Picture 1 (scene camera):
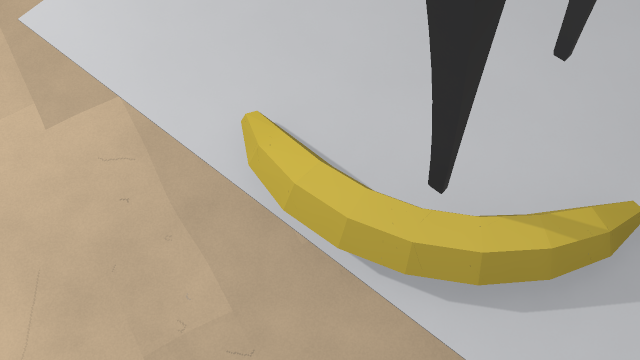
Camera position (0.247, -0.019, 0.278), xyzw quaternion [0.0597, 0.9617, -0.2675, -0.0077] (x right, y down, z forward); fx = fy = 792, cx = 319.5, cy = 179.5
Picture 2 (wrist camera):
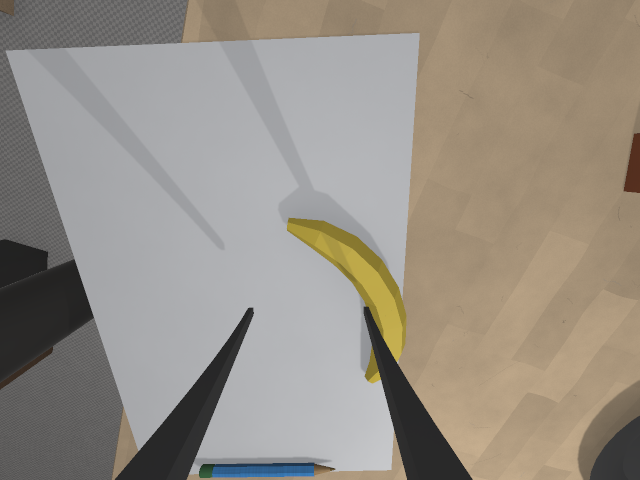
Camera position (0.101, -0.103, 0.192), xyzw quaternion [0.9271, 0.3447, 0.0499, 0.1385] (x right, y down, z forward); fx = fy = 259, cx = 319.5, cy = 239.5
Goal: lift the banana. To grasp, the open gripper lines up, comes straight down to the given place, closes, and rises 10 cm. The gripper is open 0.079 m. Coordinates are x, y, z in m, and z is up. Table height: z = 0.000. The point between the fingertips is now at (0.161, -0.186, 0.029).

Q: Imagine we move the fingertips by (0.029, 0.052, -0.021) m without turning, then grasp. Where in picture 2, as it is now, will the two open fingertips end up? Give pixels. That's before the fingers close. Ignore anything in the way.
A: (330, 271) and (433, 270)

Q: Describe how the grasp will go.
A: It's held firmly, and lifts cleanly.

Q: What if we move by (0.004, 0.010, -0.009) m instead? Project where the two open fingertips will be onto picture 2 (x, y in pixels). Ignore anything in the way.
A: (269, 298) and (375, 297)

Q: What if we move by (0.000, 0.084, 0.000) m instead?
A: (330, 224) and (453, 223)

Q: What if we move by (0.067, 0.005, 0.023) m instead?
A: (329, 381) and (445, 380)
